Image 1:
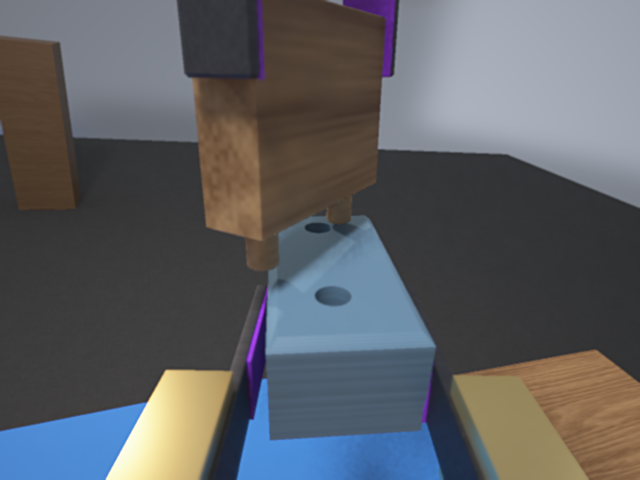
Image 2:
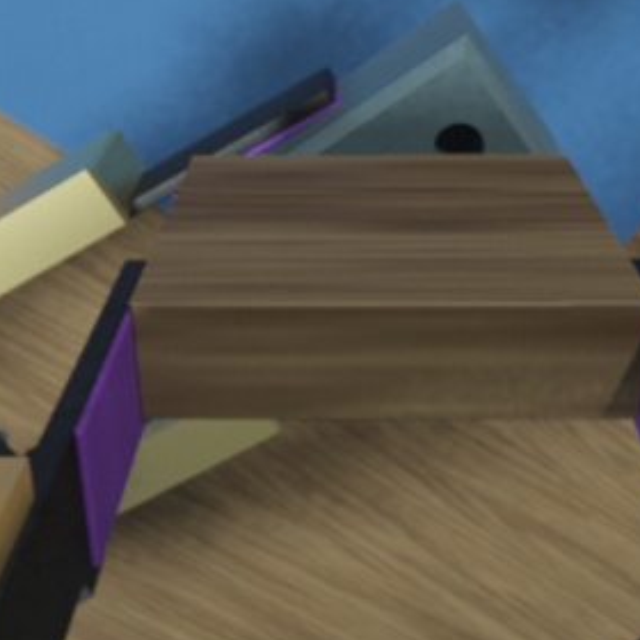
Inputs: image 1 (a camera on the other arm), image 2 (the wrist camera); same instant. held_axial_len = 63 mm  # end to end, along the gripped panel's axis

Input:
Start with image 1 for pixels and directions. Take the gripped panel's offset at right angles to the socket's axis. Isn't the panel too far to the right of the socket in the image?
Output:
No
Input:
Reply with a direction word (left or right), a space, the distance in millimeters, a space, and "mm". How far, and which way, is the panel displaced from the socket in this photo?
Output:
left 5.5 mm
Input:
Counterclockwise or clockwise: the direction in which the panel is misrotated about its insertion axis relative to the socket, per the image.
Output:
clockwise
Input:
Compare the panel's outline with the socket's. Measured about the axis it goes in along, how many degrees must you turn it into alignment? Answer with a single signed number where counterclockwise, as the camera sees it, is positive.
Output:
+36 degrees
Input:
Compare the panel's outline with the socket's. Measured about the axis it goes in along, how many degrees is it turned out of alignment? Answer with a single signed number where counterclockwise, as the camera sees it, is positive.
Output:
-36 degrees
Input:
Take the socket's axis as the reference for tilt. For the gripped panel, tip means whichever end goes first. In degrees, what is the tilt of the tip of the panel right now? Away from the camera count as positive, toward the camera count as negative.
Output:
-4°
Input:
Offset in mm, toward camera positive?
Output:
-5.6 mm
